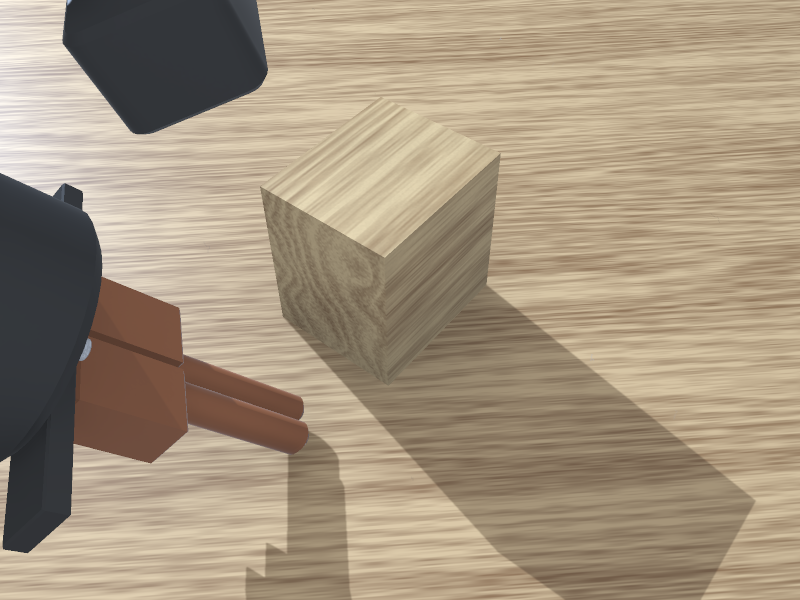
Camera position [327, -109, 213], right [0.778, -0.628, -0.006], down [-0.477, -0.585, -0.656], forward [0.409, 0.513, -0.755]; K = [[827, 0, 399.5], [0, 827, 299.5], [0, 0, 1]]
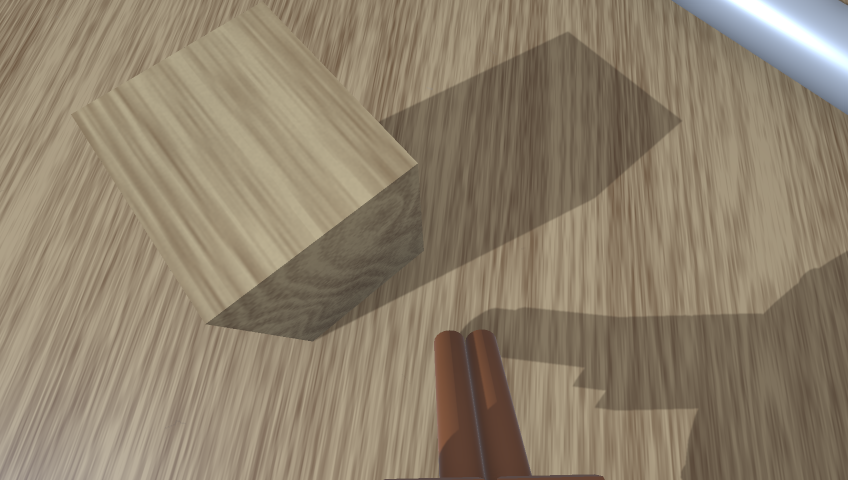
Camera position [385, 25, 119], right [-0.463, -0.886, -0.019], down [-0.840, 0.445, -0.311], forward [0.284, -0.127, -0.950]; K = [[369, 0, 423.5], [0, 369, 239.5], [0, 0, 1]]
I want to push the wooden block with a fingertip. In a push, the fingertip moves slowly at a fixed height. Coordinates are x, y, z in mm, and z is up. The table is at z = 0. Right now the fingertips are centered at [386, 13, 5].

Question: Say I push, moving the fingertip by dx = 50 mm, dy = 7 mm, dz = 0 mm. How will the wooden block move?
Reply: It slides, and turns counterclockwise by about 20° (seen from above).

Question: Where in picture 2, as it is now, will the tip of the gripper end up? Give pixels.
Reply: [372, 214]

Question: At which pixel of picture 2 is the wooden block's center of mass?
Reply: [291, 199]
